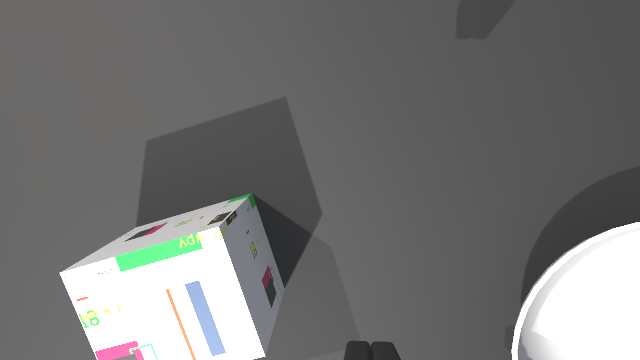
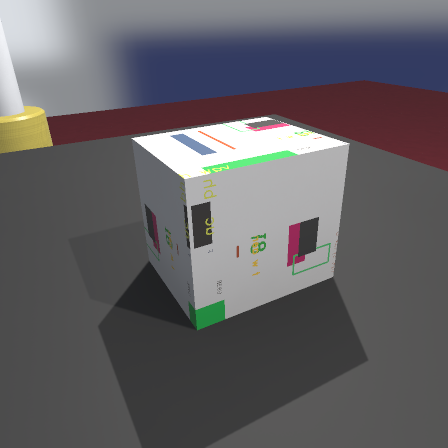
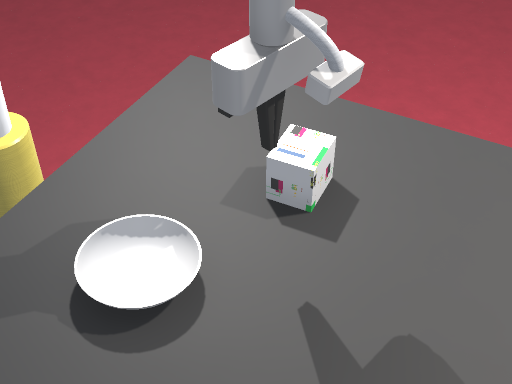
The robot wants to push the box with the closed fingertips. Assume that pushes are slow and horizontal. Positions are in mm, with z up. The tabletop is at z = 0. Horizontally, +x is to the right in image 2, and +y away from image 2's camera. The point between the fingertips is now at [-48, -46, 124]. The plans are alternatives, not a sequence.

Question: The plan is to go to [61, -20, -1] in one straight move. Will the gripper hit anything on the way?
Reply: Yes

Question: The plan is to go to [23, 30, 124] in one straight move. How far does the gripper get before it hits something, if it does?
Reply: All the way

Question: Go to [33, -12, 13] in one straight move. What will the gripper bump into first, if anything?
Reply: The box

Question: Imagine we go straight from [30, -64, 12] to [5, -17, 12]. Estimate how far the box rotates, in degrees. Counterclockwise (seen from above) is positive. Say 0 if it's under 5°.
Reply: -41

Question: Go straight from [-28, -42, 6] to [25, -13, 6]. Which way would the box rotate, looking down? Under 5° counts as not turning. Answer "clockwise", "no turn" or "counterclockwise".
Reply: no turn
